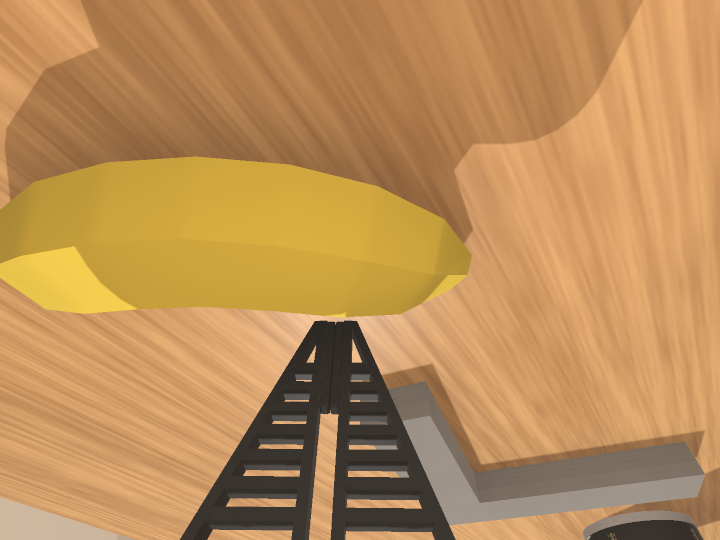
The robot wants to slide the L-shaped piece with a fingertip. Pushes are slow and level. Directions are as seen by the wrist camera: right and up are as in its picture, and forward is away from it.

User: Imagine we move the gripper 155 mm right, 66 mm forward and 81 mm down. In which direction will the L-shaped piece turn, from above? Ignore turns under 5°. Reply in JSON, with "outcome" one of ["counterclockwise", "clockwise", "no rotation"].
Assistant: {"outcome": "clockwise"}
